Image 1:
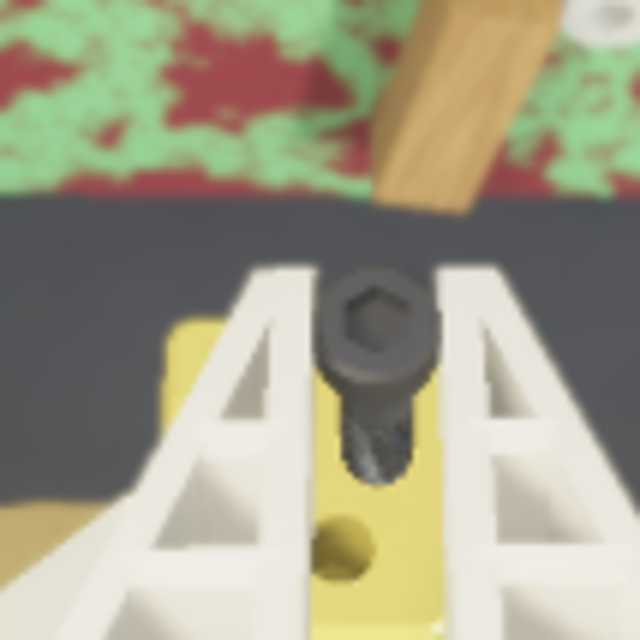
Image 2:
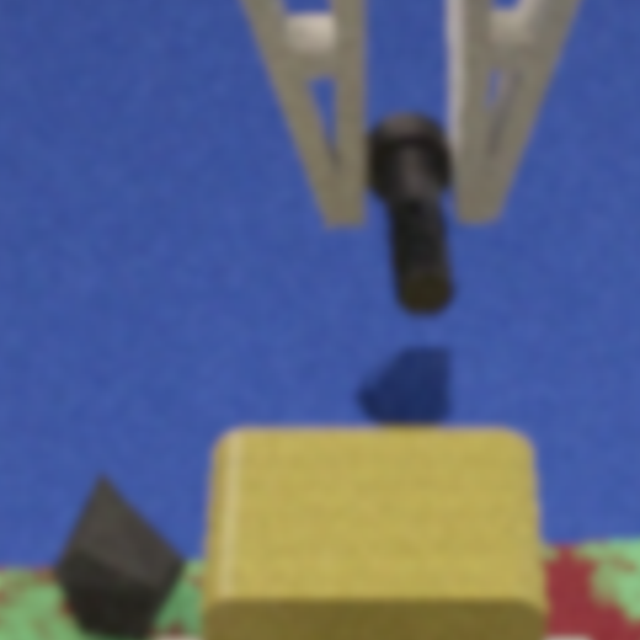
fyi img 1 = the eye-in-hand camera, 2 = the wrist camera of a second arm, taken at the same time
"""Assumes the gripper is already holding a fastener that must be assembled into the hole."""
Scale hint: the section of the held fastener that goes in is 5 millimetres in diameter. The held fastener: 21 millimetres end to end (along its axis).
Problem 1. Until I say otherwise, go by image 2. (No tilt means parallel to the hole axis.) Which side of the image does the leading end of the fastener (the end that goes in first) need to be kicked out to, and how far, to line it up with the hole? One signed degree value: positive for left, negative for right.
3°

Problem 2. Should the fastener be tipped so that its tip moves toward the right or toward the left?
Its tip should move toward the left.
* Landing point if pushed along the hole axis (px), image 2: [430, 482]
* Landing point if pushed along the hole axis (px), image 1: [360, 561]
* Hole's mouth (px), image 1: [339, 548]
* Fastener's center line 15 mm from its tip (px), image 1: [376, 358]
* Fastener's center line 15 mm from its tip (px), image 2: [410, 184]
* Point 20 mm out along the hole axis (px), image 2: [404, 315]
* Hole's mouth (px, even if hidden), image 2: [407, 492]
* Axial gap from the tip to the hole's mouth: 2.13 cm

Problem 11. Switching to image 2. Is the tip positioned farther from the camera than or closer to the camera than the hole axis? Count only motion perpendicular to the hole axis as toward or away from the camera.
Closer
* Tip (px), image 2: [425, 295]
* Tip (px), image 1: [377, 453]
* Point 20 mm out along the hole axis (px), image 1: [352, 446]

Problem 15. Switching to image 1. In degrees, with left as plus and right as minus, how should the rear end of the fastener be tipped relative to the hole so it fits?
-3°
